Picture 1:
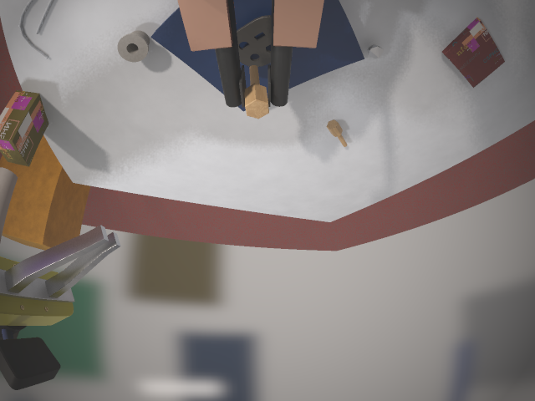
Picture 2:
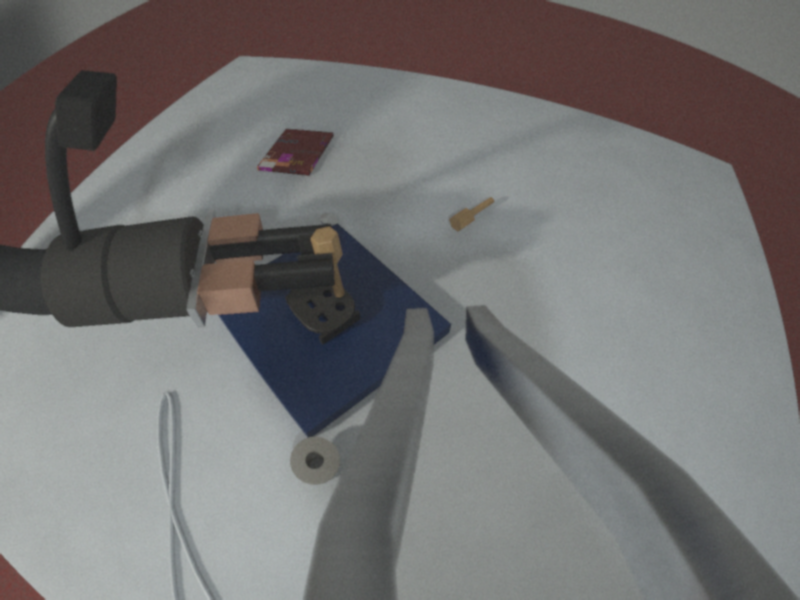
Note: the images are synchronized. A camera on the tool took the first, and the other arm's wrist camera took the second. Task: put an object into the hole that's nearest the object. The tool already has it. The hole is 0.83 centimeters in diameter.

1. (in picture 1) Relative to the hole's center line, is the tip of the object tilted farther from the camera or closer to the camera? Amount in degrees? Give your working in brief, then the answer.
Tip at [253, 68]
50 mm back along its center line: [256, 104]
If it were straight, that would be at [252, 109]
The difference has a component of 4.9 px closer to the camera
At about 1.05 px/mm, that's 4.9 / 1.05 = 4.7 mm
Its tail end leans asin(4.7 / 50) = 5° that way, so its tip points farther from the camera
=> Farther, 5°
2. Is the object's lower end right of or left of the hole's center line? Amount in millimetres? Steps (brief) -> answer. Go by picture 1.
Tip at [253, 68], hole at [254, 57]
Gap along the axis ≈ 16.5 mm
Pushed straight in, it lands at [254, 58]
Its miss has a component of 0.8 px left
Scale that way ≈ 1.16 px/mm
Offset = 0.8 / 1.16 = 0.7 mm
=> Left, 0.7 mm
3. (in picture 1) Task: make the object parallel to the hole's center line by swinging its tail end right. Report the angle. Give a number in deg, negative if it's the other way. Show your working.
Tip at [253, 68]
50 mm back along its center line: [256, 104]
If it were straight, that would be at [252, 109]
The difference has a component of 4.5 px right
At about 1.51 px/mm, that's 4.5 / 1.51 = 3.0 mm
Its tail end leans asin(3.0 / 50) = 3° that way, so its tip points left
=> -3
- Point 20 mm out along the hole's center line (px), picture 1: [254, 69]
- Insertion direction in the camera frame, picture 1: [-0.02, -0.93, 0.37]
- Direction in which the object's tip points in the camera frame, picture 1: [-0.09, -0.89, 0.45]
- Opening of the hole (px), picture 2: [340, 306]
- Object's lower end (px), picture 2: [339, 293]
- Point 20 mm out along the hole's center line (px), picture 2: [337, 289]
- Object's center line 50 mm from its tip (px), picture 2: [325, 241]
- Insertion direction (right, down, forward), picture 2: [-0.02, 0.60, 0.80]
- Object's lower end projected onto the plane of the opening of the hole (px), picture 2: [341, 307]
